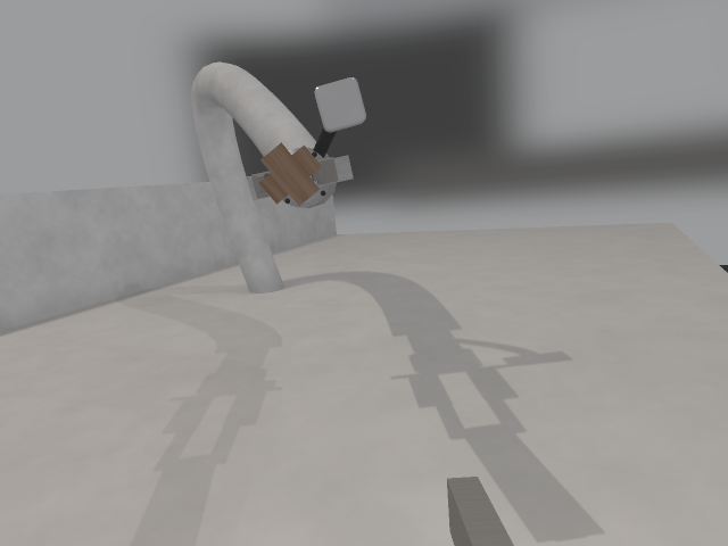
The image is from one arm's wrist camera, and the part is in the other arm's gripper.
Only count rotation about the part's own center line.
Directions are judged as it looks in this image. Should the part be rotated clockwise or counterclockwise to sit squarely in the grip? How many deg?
27° clockwise
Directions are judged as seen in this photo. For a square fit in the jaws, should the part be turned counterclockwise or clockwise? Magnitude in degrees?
27° clockwise
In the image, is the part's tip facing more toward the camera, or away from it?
Toward
